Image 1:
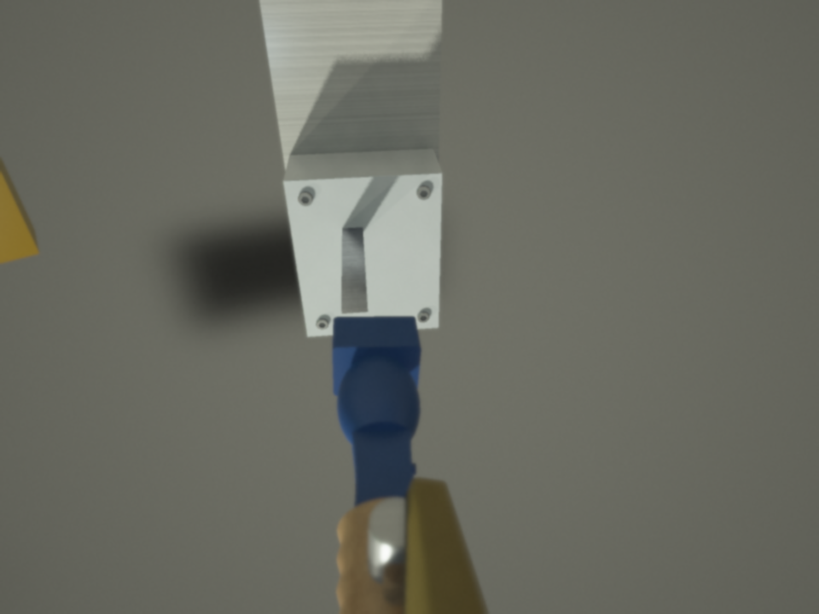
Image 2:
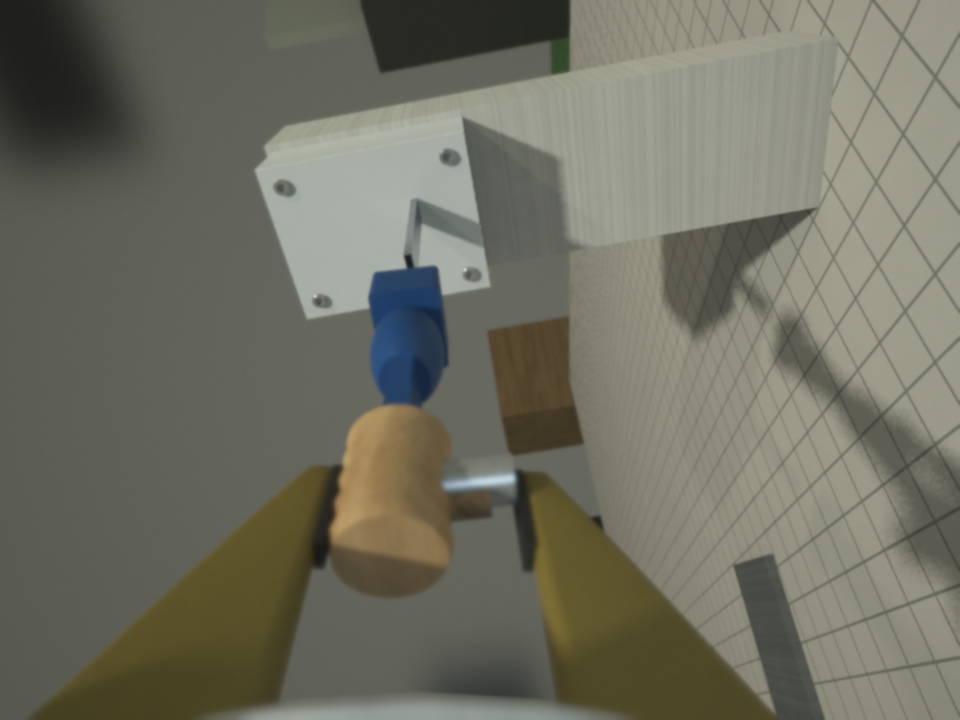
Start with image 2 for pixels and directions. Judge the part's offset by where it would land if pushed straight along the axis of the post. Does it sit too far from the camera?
Yes.
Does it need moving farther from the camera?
No.
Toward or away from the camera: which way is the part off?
Away from the camera
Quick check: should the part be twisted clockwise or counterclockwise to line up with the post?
counterclockwise
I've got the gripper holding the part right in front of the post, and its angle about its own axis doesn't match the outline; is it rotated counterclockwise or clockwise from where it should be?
It's rotated 4.1° clockwise from where it should be.
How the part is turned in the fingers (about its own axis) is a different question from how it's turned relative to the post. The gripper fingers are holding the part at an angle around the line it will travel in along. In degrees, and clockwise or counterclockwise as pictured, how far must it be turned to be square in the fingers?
9.6 degrees, clockwise
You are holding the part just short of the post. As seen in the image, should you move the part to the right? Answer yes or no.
No
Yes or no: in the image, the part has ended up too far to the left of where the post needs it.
No
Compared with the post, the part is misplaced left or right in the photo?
Right
